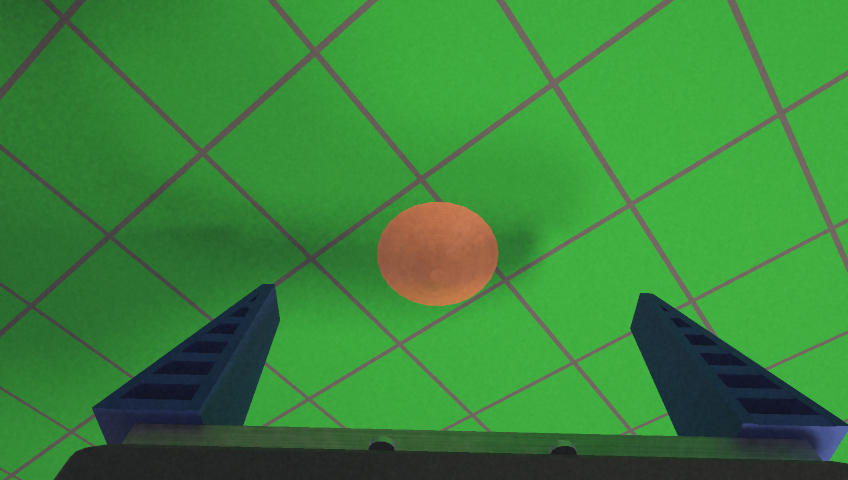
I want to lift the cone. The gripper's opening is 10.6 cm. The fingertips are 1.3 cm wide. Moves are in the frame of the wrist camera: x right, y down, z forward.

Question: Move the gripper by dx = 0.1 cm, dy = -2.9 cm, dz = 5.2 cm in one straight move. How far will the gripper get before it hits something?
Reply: About 5.1 cm

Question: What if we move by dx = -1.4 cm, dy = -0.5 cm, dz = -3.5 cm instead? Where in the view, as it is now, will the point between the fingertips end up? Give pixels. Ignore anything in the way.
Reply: (405, 304)
